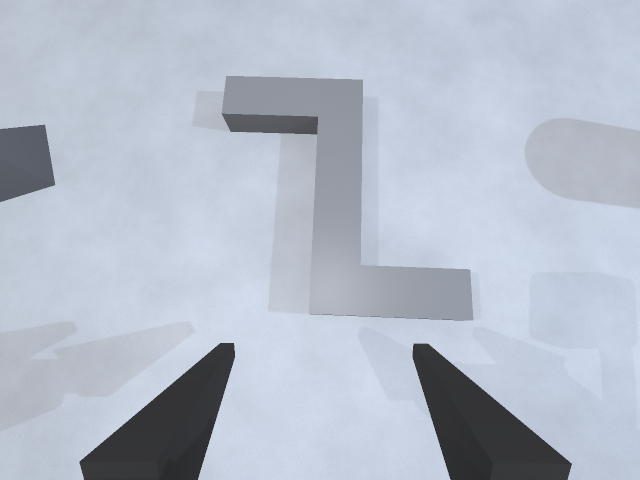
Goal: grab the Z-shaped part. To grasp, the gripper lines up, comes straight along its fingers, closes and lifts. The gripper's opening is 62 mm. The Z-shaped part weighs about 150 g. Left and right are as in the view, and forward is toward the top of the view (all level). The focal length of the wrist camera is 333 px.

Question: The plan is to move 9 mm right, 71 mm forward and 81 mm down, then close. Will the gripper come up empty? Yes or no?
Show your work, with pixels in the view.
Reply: Open fingertips: (287, 221) and (385, 220)
Their height above the table: 8 mm
Way in: clear.
The fingers overlap it by 17 mm from their tips.
Width at the pads: 28 mm
Once gripped, the pads press on it head-on.
Weight: about 150 g
Center of mass: (337, 193)
The pads can hold that.
Answer: No

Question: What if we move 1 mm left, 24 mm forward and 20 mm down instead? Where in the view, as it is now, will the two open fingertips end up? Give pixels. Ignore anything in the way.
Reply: (247, 287) and (394, 286)

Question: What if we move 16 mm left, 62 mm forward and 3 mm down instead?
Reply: (206, 186) and (362, 186)

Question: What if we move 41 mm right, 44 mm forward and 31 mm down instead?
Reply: (344, 244) and (477, 244)
